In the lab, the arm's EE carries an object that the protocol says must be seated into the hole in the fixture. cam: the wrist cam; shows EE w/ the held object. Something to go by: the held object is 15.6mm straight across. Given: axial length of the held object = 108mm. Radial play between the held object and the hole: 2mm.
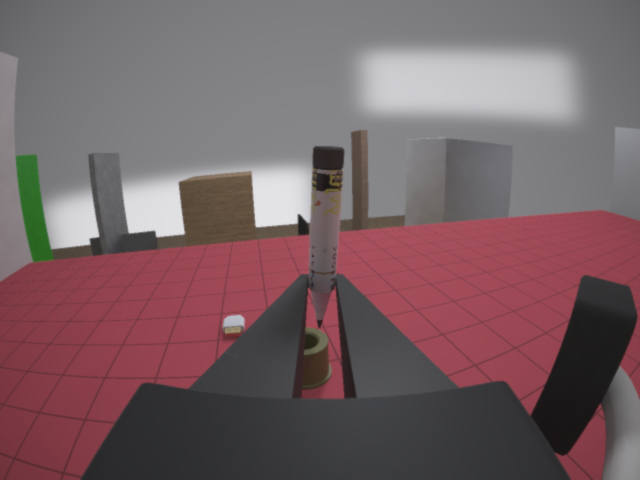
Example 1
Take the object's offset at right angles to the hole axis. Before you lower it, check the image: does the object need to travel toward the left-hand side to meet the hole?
Yes
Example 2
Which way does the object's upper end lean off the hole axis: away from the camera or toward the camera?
Toward
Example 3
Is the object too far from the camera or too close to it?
Too close to the camera, by 11 mm.
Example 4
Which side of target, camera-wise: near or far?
Near.
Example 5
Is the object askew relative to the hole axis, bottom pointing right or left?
Left
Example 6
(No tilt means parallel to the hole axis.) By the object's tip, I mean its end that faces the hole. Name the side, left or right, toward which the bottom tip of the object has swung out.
left
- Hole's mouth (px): (303, 340)
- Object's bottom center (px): (319, 327)
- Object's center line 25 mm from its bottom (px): (321, 293)
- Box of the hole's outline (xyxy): [289, 332, 318, 348]
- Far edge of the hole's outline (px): (303, 332)
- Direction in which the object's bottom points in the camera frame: [-0.04, 0.93, 0.36]
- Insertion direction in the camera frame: [0.03, 0.96, 0.28]
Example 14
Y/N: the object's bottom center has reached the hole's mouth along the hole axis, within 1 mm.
No
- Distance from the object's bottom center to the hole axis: 15 mm
